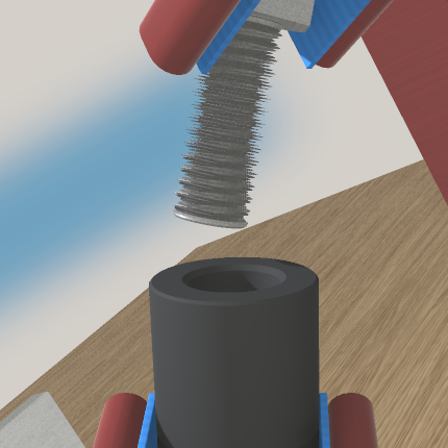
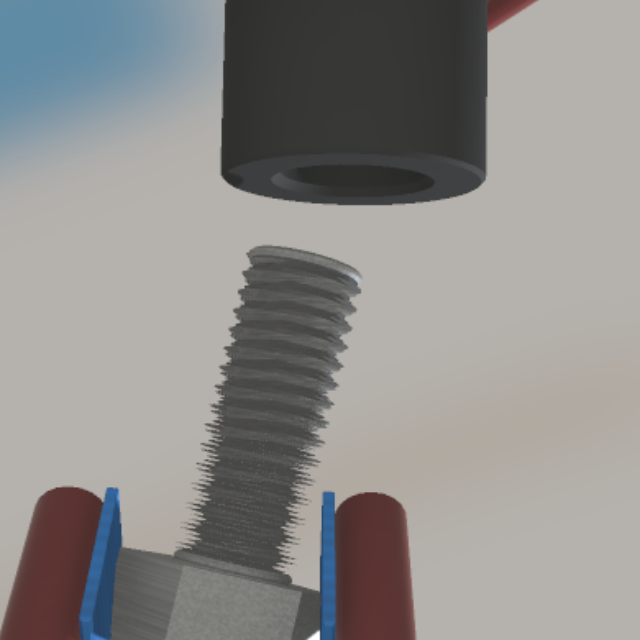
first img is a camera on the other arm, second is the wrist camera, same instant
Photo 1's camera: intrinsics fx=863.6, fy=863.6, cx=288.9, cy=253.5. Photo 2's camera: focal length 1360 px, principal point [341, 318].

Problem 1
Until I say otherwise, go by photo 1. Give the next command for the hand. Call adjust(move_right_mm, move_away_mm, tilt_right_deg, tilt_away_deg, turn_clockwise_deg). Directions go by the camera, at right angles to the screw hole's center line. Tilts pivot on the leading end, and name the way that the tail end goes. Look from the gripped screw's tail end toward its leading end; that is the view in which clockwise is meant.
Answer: adjust(3.3, -11.3, -12, -4, 0)
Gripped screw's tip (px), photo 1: [209, 220]
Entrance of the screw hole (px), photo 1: [234, 277]
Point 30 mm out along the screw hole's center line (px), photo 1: [227, 62]
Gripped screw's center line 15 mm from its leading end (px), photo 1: [226, 123]
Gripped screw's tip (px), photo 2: [306, 262]
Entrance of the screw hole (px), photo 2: [352, 181]
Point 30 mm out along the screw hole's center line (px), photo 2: [346, 514]
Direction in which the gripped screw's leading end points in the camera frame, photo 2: [0.23, -0.96, 0.16]
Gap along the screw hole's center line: 6.0 mm
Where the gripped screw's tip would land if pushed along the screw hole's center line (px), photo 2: [307, 202]
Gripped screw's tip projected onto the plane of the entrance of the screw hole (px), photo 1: [211, 258]
